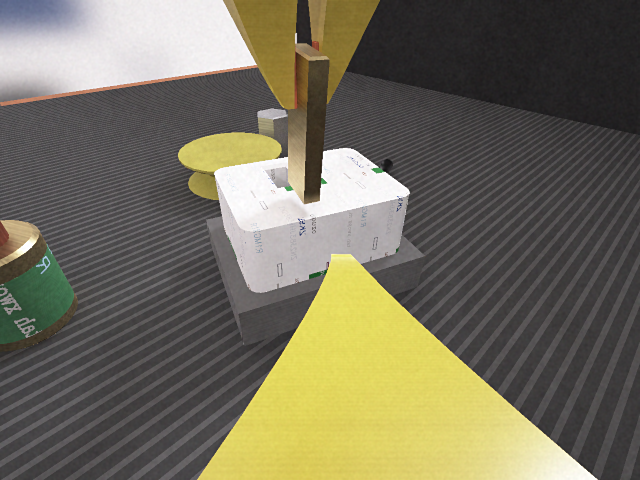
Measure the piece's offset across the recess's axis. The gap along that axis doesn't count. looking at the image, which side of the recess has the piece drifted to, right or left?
right
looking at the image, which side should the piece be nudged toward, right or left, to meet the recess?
left
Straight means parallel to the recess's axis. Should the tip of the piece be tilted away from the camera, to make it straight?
No
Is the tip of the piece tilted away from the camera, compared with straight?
Yes
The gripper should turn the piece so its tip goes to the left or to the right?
So the tip goes to the right.
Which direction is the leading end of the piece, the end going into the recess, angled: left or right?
left
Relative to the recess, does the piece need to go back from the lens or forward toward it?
Back from the lens, 33 mm.
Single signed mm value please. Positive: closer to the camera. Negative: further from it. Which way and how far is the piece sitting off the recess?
33
